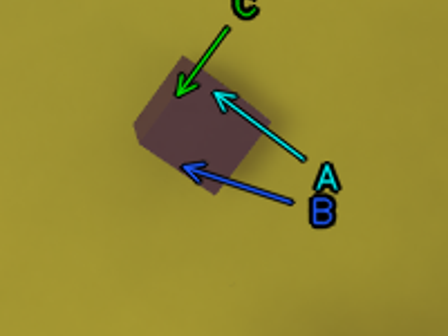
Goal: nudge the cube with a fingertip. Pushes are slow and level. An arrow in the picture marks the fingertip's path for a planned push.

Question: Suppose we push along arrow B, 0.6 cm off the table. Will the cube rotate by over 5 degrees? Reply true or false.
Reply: true
